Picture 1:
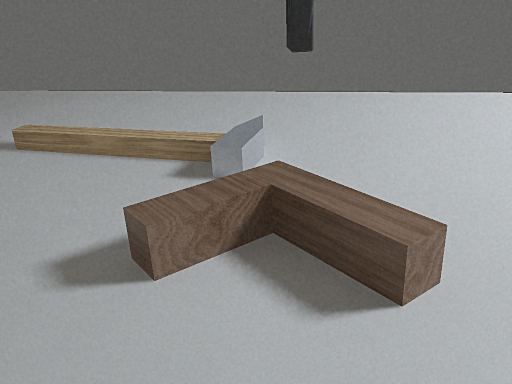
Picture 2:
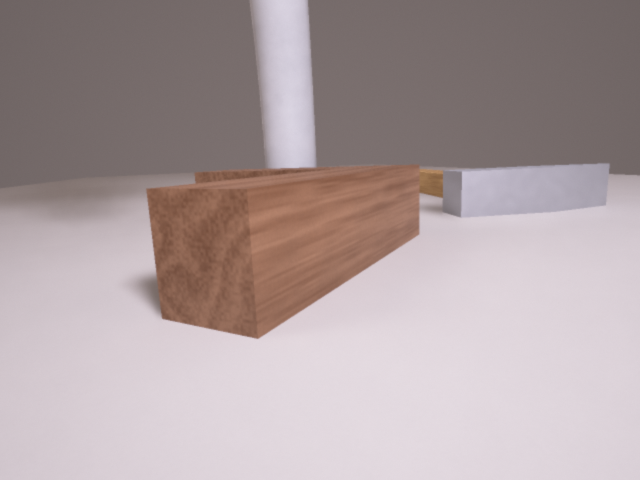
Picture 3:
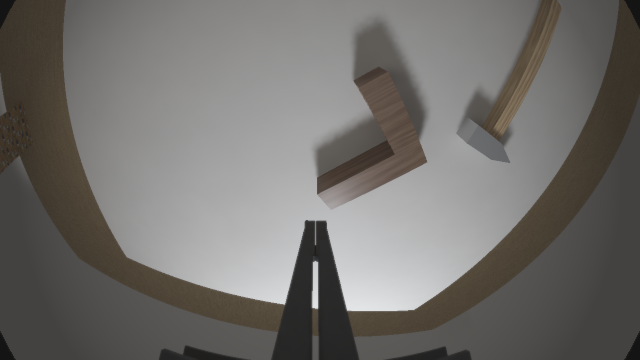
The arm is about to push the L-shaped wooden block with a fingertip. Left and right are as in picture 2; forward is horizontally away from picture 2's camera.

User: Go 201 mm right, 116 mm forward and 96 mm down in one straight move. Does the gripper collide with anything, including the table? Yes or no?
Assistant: Yes
